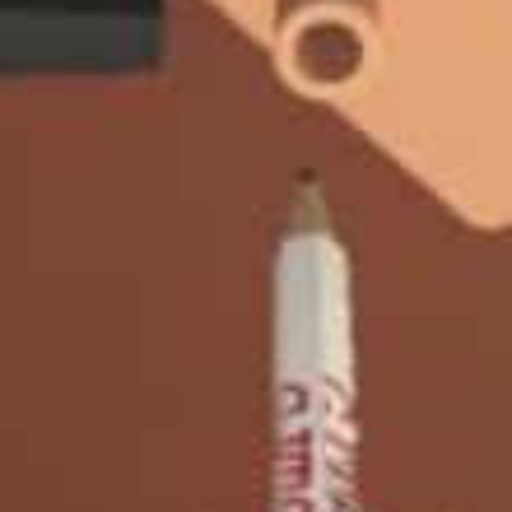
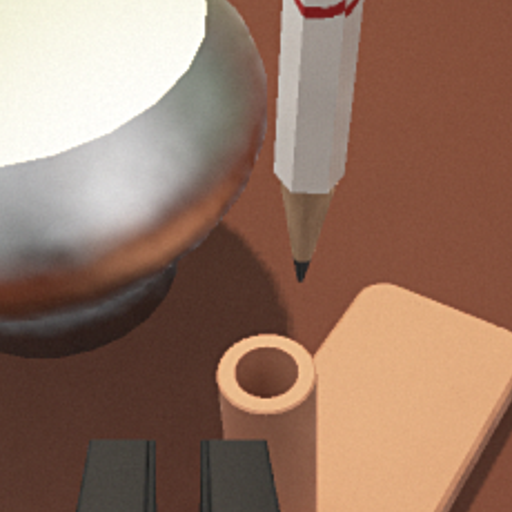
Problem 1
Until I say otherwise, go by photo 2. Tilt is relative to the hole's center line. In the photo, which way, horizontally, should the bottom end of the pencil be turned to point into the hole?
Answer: Right
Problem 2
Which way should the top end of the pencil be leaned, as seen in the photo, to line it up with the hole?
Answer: Left
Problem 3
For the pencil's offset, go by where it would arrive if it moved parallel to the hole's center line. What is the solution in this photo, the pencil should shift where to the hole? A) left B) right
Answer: A
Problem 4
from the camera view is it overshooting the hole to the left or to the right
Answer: to the right
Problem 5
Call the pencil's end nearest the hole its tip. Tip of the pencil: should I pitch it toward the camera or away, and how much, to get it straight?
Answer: Away, 2.4°
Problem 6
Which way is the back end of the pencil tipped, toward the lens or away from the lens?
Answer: Away from the lens
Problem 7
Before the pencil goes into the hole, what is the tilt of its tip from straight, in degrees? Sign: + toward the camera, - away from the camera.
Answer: +2.4°
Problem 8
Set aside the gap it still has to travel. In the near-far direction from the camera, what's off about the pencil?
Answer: It's too near the camera.
